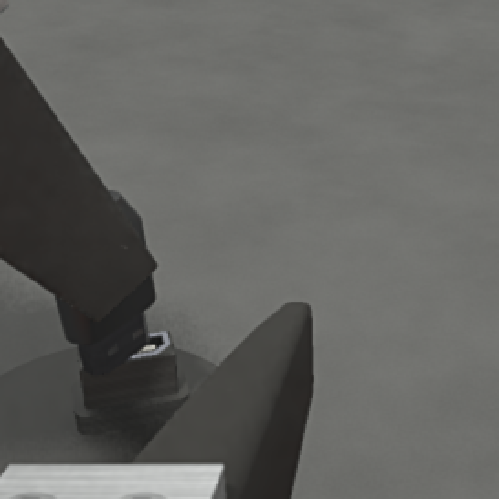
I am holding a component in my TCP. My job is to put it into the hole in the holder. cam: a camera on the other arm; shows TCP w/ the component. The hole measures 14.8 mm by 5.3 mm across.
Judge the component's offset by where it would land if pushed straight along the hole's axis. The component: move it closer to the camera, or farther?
Farther

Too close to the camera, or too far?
Too close.

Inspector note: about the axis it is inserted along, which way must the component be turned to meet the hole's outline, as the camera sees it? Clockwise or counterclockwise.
clockwise

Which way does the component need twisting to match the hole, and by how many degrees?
Clockwise, 36°

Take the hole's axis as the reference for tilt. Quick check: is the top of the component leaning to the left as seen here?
Yes.

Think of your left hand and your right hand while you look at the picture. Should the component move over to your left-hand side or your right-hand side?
It should move over to the right-hand side.

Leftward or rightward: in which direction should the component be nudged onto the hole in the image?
Rightward
